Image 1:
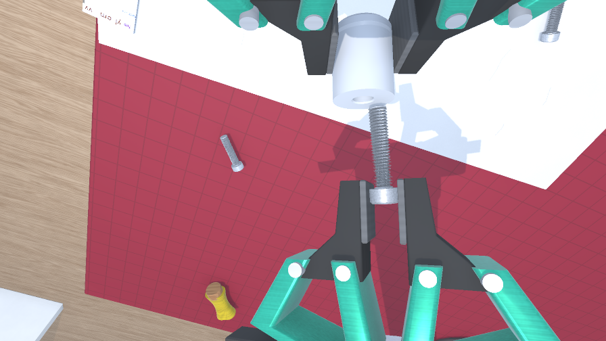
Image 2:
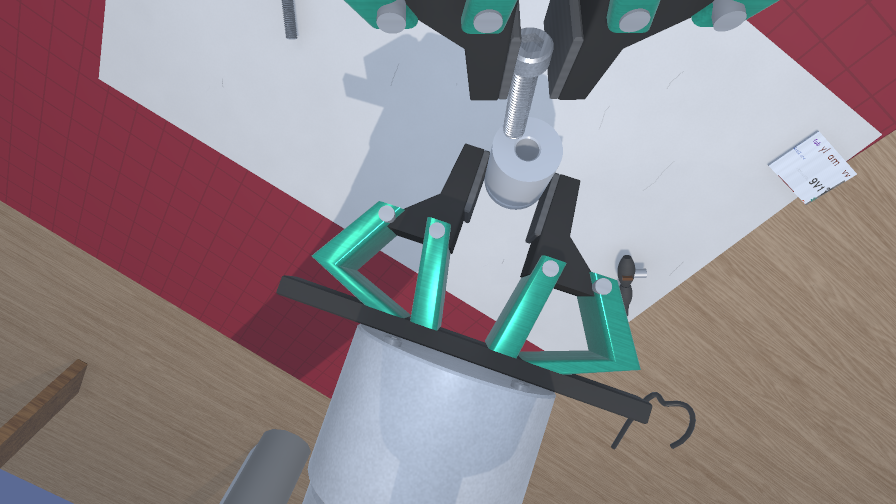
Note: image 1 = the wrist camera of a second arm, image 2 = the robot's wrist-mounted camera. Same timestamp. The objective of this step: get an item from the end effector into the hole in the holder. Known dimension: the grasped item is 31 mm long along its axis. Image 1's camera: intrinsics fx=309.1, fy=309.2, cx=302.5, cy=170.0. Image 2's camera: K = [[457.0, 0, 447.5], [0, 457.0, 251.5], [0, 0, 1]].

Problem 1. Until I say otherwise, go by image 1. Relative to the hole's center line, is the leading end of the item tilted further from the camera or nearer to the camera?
Nearer

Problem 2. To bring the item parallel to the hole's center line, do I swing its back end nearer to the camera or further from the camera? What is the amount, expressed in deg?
Nearer, 5°
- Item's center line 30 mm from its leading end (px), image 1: (384, 199)
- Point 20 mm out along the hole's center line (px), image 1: (365, 162)
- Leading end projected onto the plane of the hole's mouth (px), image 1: (377, 103)
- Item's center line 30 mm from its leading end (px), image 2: (530, 46)

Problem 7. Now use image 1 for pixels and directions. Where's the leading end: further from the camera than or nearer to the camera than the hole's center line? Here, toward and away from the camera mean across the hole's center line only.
Further

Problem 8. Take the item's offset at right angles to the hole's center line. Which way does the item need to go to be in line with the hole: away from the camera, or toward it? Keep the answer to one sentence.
It needs to go toward the camera.
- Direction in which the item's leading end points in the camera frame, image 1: [-0.07, -1.00, 0.04]
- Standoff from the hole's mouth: 2 mm
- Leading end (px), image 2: (513, 130)

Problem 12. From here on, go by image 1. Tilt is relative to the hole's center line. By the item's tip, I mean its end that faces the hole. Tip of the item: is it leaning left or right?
Left.

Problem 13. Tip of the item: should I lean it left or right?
Right.
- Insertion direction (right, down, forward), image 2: [-0.01, 0.24, 0.97]
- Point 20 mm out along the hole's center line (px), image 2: (543, 108)
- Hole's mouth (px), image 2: (527, 148)
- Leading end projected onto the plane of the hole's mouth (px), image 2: (512, 133)
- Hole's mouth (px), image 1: (363, 100)
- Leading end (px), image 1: (377, 107)

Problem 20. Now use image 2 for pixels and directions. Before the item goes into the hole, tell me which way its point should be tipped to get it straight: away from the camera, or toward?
Away
